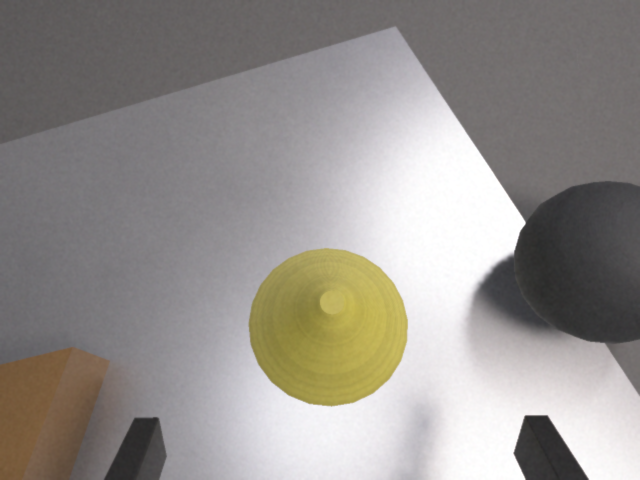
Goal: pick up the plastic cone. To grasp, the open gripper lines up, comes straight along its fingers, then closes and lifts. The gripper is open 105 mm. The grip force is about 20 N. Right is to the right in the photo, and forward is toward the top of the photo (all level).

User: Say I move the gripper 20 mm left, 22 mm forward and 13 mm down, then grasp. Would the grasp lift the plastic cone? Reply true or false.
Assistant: false

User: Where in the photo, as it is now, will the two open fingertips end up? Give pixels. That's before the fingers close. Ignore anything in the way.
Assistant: (125, 365) and (434, 364)

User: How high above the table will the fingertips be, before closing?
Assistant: 31 mm
